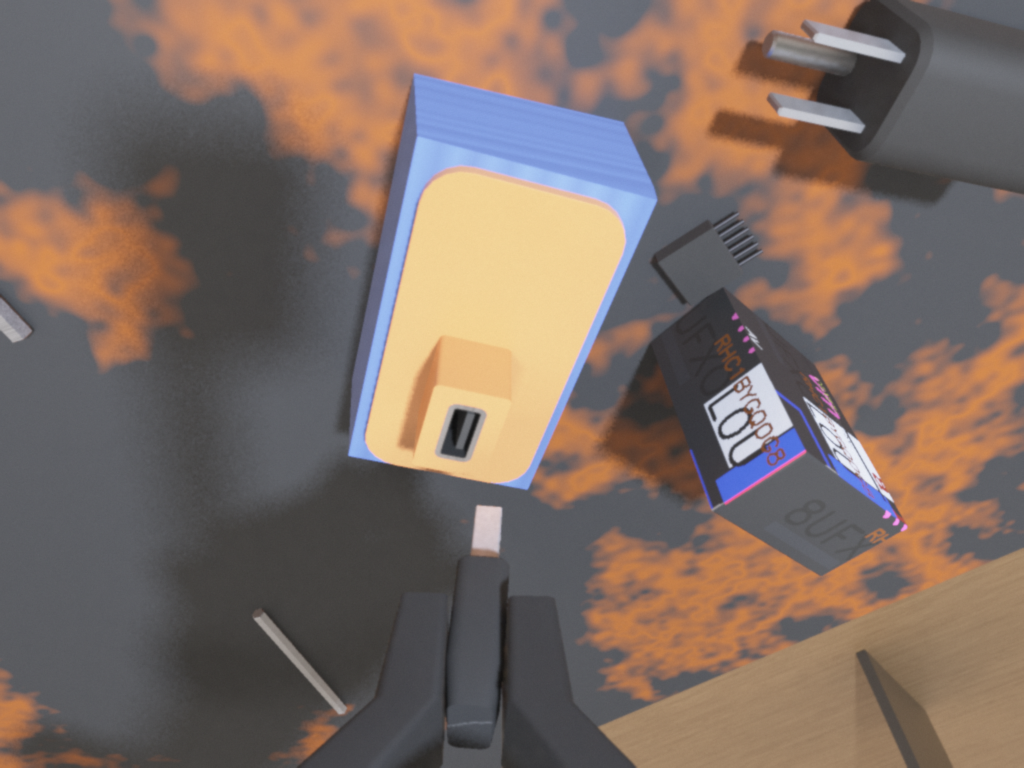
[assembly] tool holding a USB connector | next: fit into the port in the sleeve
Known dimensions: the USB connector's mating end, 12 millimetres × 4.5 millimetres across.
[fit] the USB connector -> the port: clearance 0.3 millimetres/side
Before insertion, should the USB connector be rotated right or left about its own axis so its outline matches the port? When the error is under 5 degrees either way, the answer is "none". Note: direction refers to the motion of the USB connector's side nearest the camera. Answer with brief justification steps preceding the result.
Across its leading end, its midline runs from (475, 526) to (501, 528)
Matched to the port, that would run from (475, 525) to (500, 530)
So it's rolled about 13° left
Answer: right
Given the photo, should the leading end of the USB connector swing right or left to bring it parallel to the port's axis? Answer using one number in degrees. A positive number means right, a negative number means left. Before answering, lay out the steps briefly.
Leading end at (488, 527)
30 mm back along its center line: (473, 689)
If it were straight, that would be at (483, 690)
The difference has a component of 10.2 px left
At about 6.84 px/mm, that's 10.2 / 6.84 = 1.5 mm
Its back end leans asin(1.5 / 30) = 3° that way, so its leading end points right
Answer: -3
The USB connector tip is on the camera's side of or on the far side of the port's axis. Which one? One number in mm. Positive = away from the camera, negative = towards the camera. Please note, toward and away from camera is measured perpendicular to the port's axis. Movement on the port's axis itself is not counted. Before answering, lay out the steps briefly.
Leading end at (488, 527), port at (460, 433)
Gap along the axis ≈ 18.6 mm
Pushed straight in, it lands at (490, 450)
Its miss has a component of 15.3 px away from the camera
Scale that way ≈ 3.69 px/mm
Offset = 15.3 / 3.69 = 4.1 mm
Answer: 4.1
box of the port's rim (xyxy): [439, 407, 481, 458]
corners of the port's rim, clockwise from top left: (454, 407), (481, 413), (465, 458), (439, 453)
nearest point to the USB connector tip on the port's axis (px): (454, 511)
